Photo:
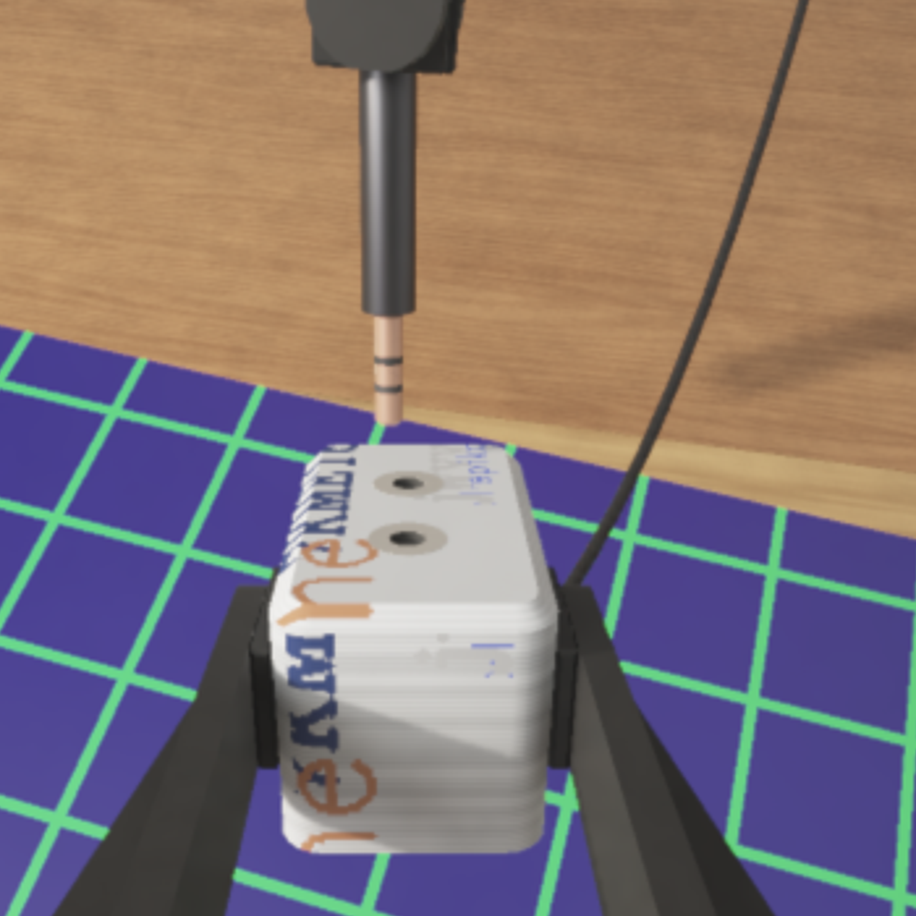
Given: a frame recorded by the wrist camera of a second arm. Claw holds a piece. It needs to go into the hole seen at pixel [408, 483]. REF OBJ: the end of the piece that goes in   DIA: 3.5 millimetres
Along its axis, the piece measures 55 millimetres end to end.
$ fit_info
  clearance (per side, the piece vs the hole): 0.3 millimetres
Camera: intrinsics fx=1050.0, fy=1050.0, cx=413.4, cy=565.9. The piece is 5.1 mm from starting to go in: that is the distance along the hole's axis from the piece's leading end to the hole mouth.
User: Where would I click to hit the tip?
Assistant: (389, 423)

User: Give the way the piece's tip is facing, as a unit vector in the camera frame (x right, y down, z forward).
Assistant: [-0.01, 0.91, 0.41]

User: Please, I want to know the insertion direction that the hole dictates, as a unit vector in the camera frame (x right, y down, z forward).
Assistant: [0.00, 0.90, 0.43]

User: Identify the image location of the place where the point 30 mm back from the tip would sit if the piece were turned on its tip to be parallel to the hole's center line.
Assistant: (386, 170)

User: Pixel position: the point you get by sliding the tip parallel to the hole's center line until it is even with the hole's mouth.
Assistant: (389, 460)

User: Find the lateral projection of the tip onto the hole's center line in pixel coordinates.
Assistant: (408, 444)

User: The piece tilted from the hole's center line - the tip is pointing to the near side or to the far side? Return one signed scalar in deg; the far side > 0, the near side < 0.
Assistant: -2

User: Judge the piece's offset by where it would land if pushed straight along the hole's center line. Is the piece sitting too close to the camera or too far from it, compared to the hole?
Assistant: Too far

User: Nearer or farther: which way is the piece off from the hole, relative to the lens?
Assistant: Farther

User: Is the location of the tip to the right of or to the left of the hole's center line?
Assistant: Left

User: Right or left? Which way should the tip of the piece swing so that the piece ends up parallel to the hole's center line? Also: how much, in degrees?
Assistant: 0 deg
